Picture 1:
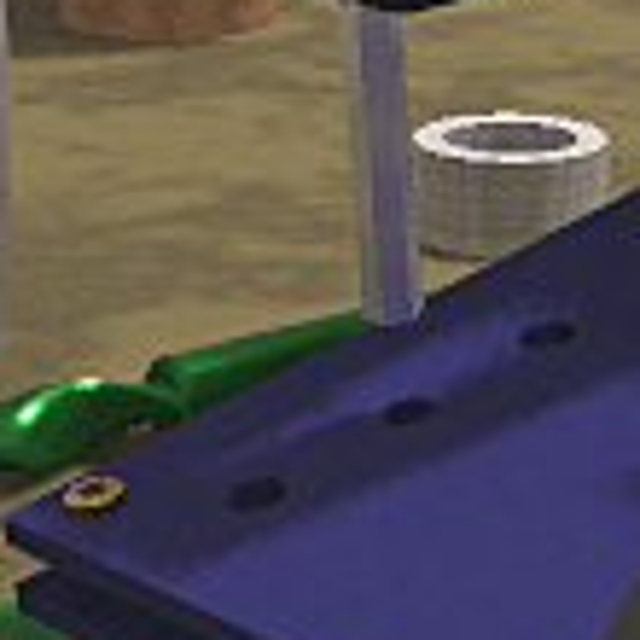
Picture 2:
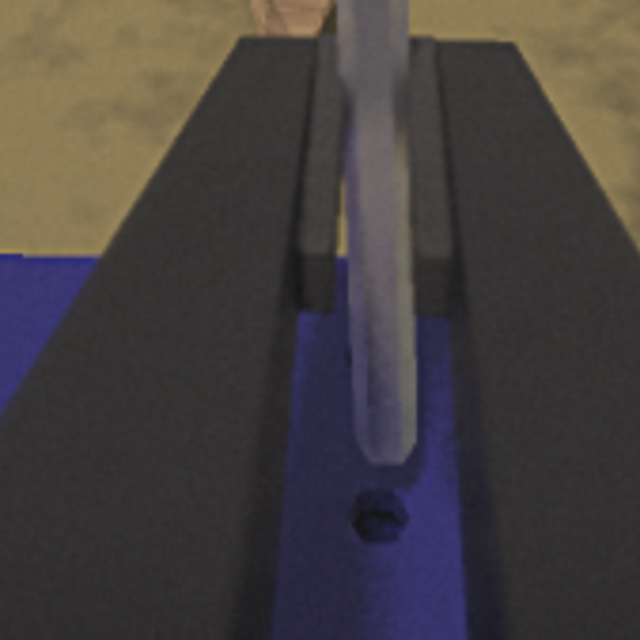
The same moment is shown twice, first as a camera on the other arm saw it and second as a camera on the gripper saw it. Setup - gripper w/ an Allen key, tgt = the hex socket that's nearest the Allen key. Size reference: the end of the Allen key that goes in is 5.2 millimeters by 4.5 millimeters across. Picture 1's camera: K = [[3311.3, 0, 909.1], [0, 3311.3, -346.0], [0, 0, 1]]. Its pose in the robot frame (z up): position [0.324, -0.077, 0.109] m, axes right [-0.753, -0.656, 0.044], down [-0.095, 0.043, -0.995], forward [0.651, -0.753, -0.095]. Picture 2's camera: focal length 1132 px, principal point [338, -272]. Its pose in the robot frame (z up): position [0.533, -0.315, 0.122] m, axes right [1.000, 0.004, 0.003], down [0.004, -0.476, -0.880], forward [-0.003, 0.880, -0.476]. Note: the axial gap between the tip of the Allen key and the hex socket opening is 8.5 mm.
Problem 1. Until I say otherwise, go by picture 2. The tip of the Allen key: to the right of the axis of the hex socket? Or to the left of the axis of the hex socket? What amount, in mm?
0.6 mm right

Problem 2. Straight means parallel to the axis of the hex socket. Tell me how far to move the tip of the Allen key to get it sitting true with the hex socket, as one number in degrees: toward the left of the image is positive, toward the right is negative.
2°

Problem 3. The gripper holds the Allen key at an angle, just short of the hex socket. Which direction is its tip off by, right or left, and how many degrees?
Right, 2 degrees

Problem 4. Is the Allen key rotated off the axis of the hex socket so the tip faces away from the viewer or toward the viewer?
away

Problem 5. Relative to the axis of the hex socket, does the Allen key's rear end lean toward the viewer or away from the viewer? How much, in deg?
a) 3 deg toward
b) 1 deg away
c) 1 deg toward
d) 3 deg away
a
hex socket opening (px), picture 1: [407, 410]
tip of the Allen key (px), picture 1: [394, 316]
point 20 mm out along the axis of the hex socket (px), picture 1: [375, 196]
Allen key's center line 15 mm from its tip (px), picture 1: [380, 153]
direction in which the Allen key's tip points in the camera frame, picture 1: [0.04, 0.97, 0.25]
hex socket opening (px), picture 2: [377, 513]
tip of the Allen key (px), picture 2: [386, 442]
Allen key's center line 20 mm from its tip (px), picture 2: [380, 251]
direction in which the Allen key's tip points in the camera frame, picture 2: [0.04, 0.95, 0.32]
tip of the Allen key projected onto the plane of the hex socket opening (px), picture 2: [384, 519]
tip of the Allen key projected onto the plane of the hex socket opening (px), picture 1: [407, 405]
